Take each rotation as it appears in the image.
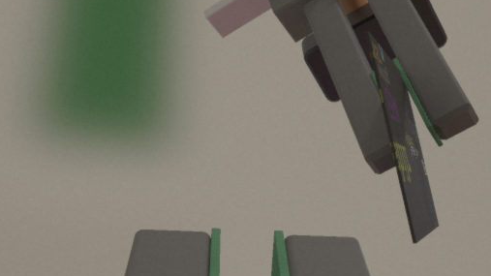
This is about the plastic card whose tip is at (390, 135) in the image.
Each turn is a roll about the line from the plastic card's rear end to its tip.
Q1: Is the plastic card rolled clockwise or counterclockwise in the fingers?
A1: clockwise
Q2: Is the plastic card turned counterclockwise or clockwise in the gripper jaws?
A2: clockwise
